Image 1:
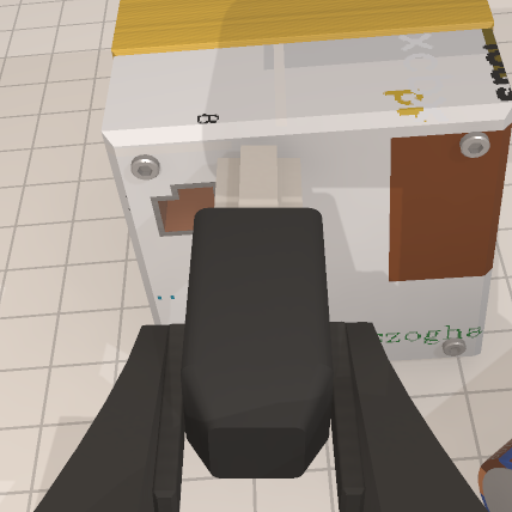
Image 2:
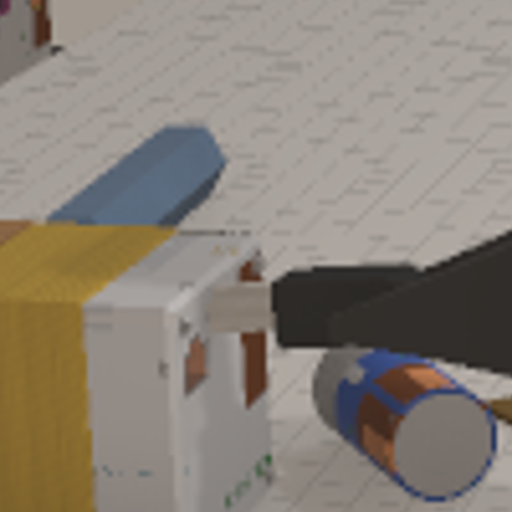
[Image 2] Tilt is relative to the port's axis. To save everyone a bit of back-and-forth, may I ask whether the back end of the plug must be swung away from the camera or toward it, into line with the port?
Away
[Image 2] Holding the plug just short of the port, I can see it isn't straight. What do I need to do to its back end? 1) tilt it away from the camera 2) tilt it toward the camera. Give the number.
1
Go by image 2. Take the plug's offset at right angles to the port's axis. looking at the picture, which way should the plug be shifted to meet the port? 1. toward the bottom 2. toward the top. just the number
1
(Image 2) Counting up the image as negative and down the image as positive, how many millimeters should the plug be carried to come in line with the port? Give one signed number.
+11.6 mm
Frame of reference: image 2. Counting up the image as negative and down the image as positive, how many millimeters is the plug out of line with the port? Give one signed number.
-11.6 mm
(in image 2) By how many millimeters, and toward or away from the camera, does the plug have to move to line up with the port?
6.5 mm toward the camera.
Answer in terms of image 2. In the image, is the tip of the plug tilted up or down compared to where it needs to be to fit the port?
down
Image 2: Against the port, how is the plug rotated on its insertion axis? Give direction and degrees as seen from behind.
Clockwise 5°
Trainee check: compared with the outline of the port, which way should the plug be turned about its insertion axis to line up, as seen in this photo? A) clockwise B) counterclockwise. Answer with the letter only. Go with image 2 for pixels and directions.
B
